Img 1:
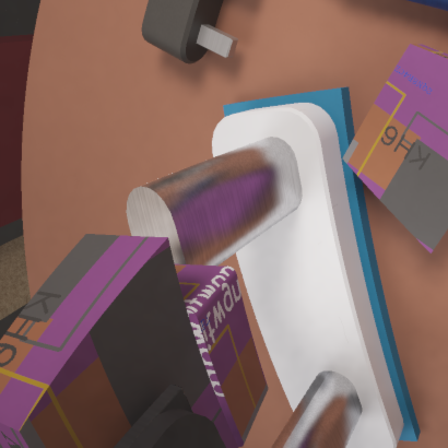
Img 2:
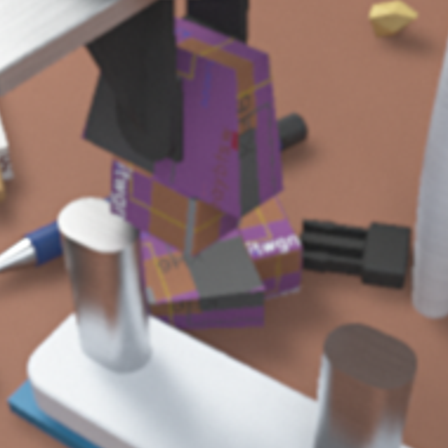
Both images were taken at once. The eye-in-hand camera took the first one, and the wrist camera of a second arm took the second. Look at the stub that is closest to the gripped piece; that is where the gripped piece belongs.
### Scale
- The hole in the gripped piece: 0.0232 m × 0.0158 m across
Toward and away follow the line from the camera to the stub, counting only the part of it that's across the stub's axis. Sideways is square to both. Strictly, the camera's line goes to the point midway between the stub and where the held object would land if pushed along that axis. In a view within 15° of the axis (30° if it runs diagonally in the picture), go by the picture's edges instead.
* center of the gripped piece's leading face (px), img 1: (206, 330)
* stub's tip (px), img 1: (155, 242)
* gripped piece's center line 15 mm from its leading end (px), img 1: (173, 374)
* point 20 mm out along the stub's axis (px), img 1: (84, 284)
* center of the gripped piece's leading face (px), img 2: (175, 218)
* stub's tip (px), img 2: (99, 224)
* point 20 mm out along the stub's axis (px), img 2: (92, 166)
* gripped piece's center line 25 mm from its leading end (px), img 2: (182, 134)
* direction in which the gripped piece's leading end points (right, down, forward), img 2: [-0.05, 0.87, 0.50]
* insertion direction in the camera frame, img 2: [0.07, 0.77, 0.64]
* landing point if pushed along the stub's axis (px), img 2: (175, 226)
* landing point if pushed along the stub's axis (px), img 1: (214, 323)
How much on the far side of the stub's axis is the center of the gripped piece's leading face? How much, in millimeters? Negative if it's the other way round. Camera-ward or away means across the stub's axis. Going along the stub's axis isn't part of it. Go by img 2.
-3.5
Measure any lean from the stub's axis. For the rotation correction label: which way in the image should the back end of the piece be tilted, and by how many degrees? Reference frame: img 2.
Left, 7°
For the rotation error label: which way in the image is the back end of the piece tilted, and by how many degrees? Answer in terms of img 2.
Right, 7°
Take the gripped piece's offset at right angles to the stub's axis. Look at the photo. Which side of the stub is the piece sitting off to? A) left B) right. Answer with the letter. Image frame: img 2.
B
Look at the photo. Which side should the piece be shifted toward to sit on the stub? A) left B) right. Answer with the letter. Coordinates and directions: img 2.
A
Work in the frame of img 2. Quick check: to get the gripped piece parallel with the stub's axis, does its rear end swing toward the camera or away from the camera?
toward
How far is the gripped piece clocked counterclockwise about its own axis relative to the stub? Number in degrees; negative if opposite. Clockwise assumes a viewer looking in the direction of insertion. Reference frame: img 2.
-5
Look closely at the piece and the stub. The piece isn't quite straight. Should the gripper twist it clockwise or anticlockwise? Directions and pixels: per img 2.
anticlockwise
